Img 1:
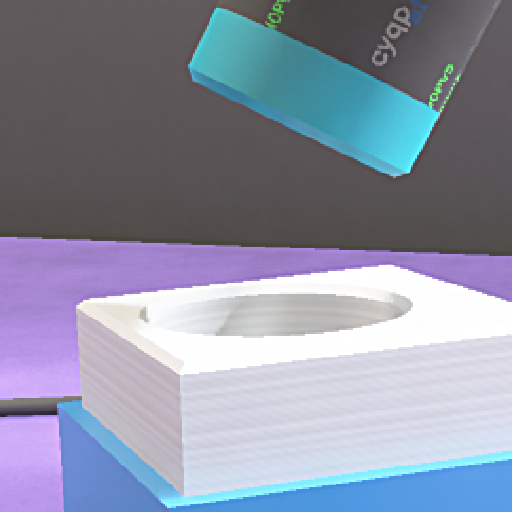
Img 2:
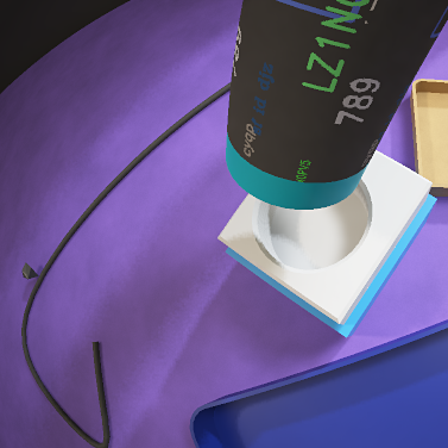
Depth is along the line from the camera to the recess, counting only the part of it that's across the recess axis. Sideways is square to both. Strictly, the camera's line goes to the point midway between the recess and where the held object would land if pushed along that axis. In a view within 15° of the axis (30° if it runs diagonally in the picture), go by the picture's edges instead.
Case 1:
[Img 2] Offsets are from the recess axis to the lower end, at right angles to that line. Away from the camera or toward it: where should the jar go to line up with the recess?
Toward it
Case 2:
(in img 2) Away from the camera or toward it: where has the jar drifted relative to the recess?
Away from it
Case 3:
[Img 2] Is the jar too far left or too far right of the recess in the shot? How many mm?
Right, 4 mm
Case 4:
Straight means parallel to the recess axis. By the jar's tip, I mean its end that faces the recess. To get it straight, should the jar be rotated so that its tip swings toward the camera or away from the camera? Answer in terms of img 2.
Away from the camera
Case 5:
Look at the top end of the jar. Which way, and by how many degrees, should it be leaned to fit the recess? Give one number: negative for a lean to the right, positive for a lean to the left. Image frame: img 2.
+28°
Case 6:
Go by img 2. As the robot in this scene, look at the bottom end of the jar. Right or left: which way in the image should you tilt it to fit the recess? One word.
right
